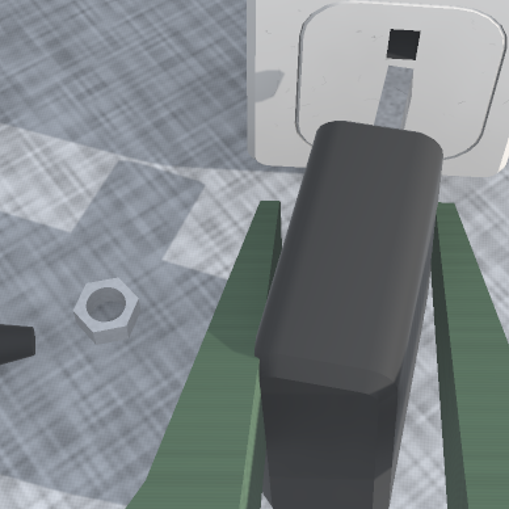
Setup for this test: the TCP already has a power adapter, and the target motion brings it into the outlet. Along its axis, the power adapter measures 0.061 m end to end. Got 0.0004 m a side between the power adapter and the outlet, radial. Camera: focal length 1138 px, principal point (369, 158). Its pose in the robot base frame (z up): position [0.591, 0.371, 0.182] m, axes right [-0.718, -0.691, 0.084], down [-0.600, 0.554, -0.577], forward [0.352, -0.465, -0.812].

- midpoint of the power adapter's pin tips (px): (397, 125)
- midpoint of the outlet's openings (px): (396, 87)
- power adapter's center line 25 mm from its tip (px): (370, 244)
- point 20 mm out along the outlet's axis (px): (396, 186)
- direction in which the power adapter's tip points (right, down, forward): [0.18, -0.74, 0.65]
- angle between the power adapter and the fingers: 20°
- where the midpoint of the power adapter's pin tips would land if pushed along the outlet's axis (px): (397, 97)
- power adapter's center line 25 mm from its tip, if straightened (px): (398, 255)
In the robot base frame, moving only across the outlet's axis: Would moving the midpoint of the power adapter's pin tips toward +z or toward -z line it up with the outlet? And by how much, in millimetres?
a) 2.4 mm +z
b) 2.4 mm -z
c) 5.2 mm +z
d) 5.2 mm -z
a
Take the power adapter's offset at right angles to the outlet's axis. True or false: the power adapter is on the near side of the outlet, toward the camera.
False
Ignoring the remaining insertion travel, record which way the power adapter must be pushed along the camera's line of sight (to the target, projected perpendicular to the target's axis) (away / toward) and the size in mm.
Toward, 2.5 mm
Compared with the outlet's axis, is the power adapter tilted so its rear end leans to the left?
yes
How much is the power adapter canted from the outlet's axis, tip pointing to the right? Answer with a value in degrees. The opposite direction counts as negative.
10
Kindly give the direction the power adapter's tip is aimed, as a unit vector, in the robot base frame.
[0.54, -0.84, -0.08]
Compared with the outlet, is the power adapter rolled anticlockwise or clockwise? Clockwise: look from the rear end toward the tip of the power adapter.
anticlockwise
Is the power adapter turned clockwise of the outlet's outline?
No.
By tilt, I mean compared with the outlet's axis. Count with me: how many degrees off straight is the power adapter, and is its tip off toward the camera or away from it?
6 degrees, away from the camera.
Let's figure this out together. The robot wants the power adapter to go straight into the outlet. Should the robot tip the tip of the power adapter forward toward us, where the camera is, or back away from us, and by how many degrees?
Forward toward us, 6 degrees.
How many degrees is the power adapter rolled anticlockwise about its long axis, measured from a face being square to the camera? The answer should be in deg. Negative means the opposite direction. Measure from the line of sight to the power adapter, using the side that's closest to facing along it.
6
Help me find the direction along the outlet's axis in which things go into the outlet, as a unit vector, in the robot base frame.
[0.69, -0.73, 0.00]
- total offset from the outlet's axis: 2.5 mm
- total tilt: 12°
